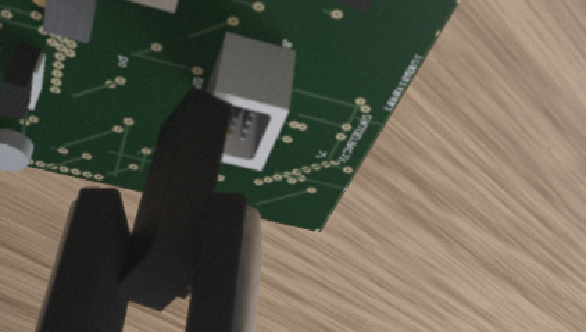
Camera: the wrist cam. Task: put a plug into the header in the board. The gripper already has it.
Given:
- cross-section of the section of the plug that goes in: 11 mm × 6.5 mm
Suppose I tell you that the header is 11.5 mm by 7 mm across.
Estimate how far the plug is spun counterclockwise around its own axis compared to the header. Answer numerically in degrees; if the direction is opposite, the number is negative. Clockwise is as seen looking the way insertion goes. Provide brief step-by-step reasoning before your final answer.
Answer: Across its tip, its midline runs from [176, 105] to [217, 123]
Matched to the header, that would run from [174, 108] to [219, 120]
So it's rolled about 14° clockwise
So: -14
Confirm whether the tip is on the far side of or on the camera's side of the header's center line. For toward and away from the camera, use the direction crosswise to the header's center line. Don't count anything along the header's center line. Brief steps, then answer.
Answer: Tip at [196, 114], header at [239, 133]
Gap along the axis ≈ 0.3 mm
Pushed straight in, it lands at [197, 113]
Its miss has a component of 12.2 px towards the camera
Scale that way ≈ 4.39 px/mm
Offset = 12.2 / 4.39 = 2.8 mm
So: Camera's side
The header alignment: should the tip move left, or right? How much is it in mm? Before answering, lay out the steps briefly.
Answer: Tip at [196, 114], header at [239, 133]
Gap along the axis ≈ 0.3 mm
Pushed straight in, it lands at [197, 113]
Its miss has a component of 44.9 px left
Scale that way ≈ 7.0 px/mm
Offset = 44.9 / 7.0 = 6.4 mm
So: 6.4 mm right
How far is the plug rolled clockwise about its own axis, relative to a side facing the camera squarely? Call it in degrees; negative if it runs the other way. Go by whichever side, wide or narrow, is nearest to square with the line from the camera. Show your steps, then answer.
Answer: Across its tip, its midline runs from [176, 105] to [217, 123]
Square to the camera, that would run from [174, 109] to [219, 119]
So it's rolled about 17° clockwise
So: 17
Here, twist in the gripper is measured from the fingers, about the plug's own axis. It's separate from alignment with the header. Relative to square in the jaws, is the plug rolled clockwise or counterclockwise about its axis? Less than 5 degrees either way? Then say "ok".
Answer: Clockwise
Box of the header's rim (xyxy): [207, 102, 272, 161]
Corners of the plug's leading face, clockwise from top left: [193, 84], [235, 103], [200, 143], [160, 125]
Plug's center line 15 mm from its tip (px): [175, 201]
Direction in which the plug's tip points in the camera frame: [0.06, -0.73, 0.68]
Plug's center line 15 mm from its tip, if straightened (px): [178, 201]
